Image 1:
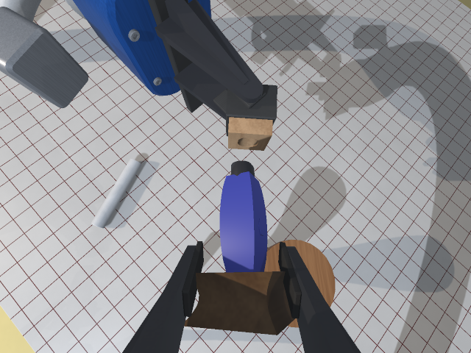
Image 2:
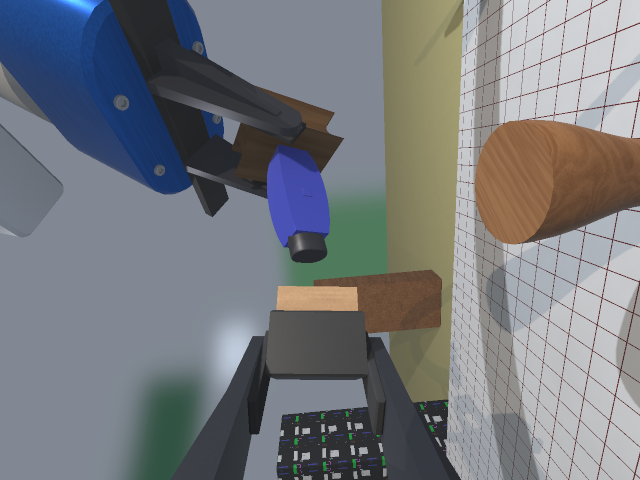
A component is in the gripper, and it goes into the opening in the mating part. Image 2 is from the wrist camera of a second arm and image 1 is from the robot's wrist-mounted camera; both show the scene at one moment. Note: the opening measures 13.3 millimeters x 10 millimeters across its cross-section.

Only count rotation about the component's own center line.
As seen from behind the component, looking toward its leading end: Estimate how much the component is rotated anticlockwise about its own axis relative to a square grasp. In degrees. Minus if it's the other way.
24
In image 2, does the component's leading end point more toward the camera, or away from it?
Toward
